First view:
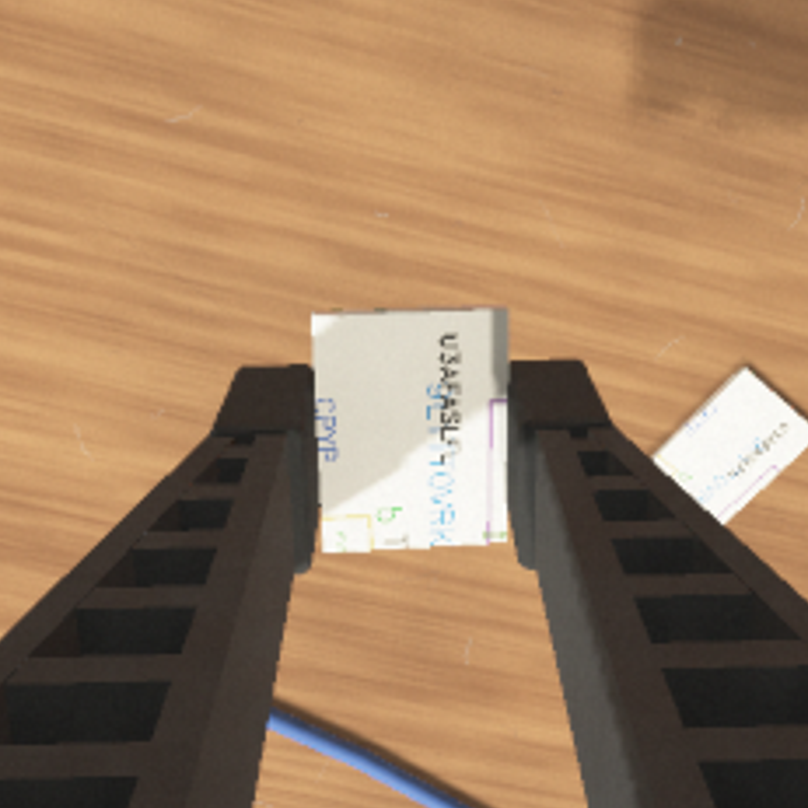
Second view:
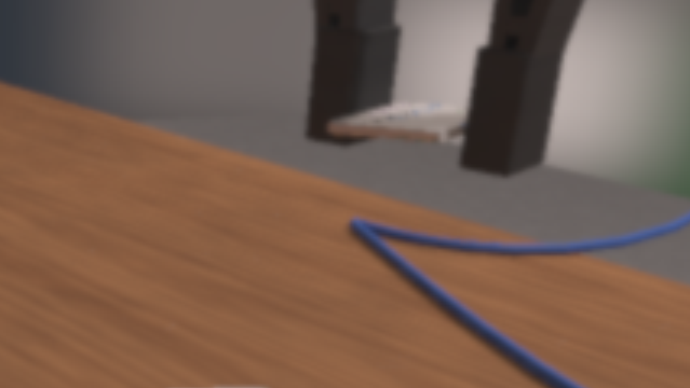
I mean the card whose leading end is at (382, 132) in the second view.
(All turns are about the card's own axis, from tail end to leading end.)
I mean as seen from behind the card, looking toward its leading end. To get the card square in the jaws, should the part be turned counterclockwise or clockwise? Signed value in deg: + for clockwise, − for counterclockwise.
-4.5
